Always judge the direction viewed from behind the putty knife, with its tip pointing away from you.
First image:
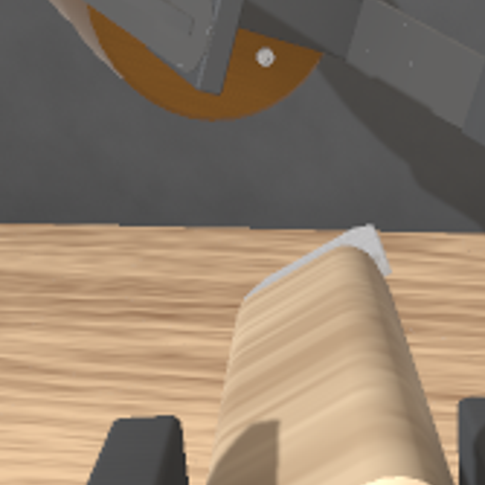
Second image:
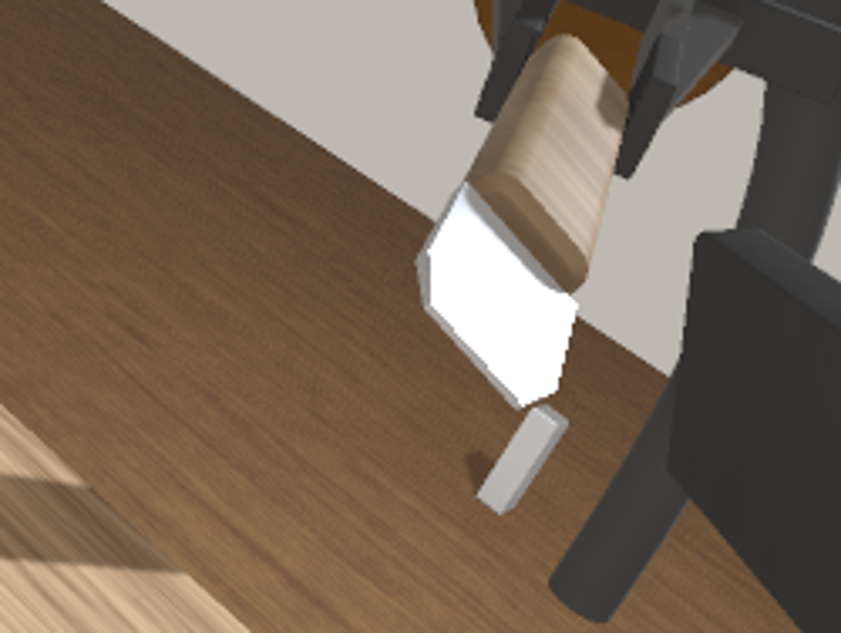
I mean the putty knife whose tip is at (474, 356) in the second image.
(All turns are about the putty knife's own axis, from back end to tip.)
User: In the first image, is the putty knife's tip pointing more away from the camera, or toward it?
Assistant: Away

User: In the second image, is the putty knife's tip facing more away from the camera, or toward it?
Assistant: Toward

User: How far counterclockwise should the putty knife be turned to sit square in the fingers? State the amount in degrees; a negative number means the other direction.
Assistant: -27
